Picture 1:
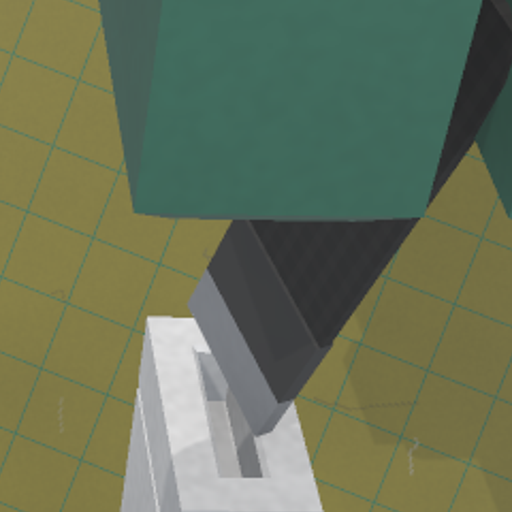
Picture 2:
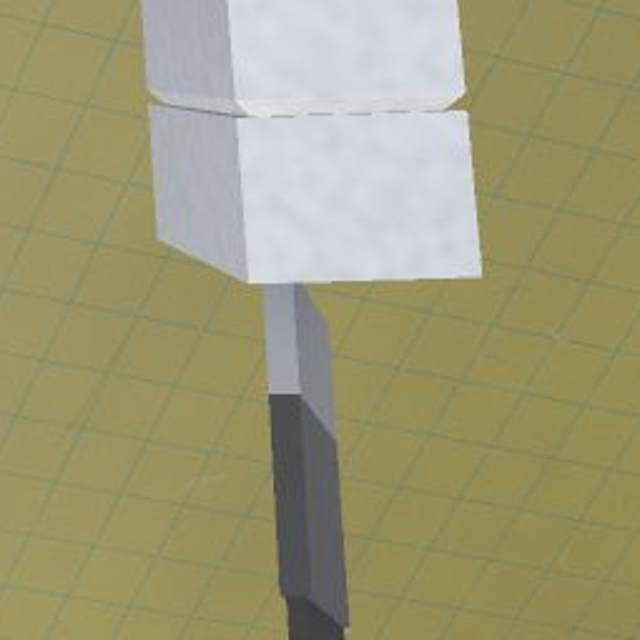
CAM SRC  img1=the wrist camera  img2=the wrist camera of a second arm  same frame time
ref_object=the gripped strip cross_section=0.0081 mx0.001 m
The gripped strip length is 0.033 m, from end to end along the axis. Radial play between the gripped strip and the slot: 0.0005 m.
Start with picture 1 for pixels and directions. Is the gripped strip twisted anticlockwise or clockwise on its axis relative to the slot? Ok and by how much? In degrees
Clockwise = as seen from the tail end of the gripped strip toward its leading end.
22° anticlockwise

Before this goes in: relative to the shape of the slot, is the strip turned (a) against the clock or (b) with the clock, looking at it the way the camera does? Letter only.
a

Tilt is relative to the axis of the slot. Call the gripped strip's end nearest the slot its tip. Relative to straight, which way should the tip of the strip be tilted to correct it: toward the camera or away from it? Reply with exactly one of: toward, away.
toward

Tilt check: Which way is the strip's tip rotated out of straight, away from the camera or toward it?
The tip is rotated 18° away from the camera.

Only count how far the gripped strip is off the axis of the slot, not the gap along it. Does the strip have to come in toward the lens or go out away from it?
in

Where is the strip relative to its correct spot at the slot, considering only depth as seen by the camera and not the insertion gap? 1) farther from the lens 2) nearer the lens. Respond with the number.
1

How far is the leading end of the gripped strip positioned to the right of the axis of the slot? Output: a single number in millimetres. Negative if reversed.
-0.4

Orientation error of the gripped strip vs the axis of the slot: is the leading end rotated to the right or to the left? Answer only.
Left

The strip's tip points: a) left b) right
a
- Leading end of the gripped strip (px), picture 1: (228, 366)
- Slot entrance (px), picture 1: (229, 408)
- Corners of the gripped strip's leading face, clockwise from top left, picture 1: (186, 304), (202, 299), (271, 431), (255, 437)
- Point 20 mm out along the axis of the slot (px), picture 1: (285, 97)
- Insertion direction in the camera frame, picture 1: [-0.03, 0.83, 0.56]
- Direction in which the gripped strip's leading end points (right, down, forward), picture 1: [-0.14, 0.58, 0.80]
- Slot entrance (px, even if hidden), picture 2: (303, 256)
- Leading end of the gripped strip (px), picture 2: (296, 299)
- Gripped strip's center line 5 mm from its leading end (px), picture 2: (306, 450)
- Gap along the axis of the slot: 1.6 mm
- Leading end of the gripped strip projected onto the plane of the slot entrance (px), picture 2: (293, 251)
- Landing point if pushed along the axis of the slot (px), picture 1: (224, 388)
